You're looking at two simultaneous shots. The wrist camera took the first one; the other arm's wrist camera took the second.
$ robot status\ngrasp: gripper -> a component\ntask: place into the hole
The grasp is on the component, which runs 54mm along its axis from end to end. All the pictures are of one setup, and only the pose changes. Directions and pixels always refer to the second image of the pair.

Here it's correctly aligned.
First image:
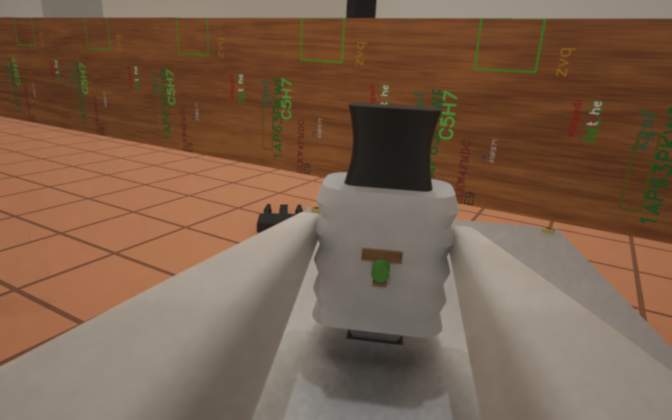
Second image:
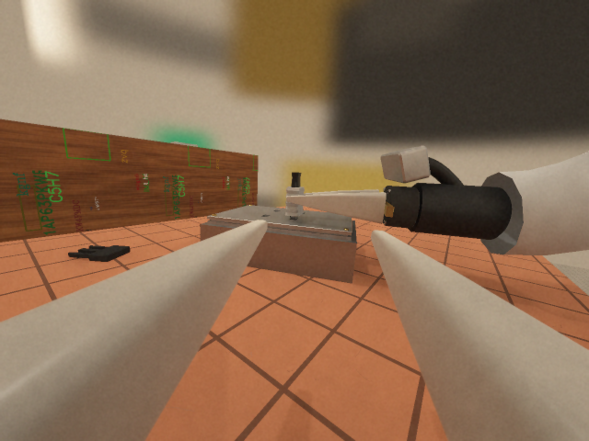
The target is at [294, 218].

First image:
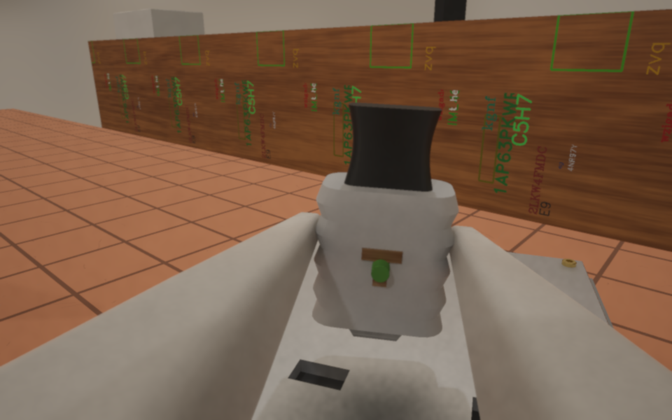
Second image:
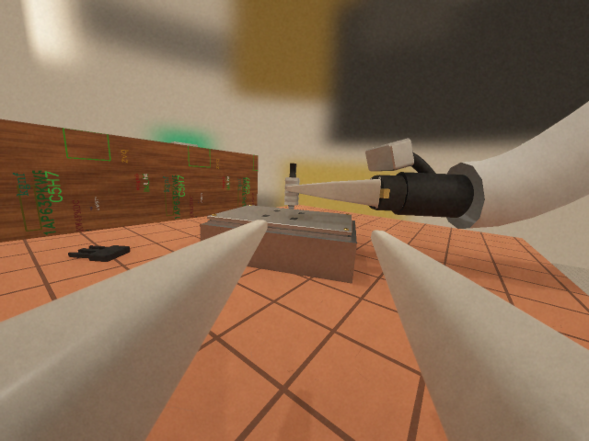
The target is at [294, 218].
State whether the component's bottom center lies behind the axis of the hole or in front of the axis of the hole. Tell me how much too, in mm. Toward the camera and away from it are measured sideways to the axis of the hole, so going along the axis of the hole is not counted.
13.4 mm behind
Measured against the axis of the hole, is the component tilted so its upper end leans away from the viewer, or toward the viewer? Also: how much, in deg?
3 degrees away
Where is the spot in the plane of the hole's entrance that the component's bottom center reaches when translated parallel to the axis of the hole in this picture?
[290, 216]

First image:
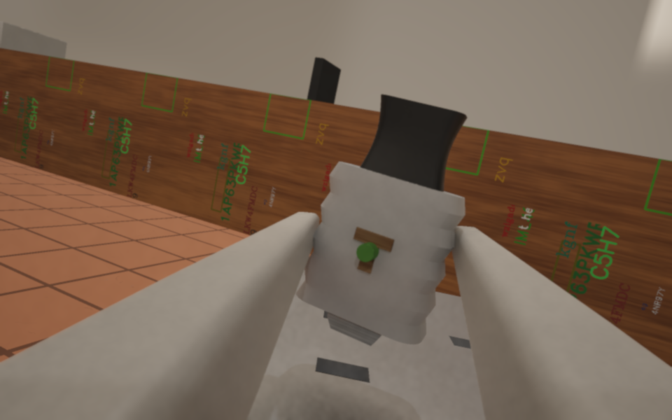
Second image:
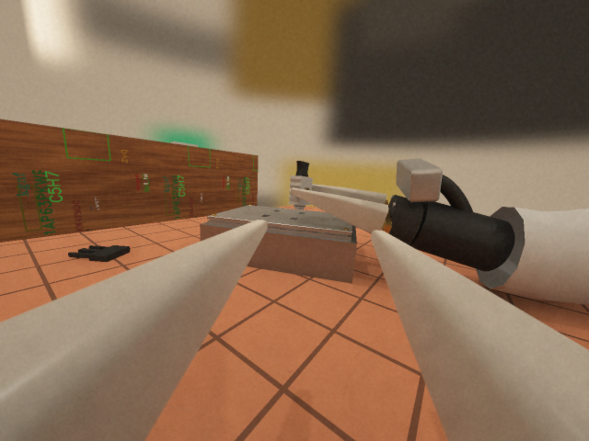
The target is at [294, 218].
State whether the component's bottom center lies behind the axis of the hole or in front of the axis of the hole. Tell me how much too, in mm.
1.1 mm in front
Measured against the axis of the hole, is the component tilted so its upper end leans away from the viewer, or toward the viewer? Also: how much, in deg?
4 degrees away
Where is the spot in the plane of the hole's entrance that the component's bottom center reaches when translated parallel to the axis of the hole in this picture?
[298, 219]
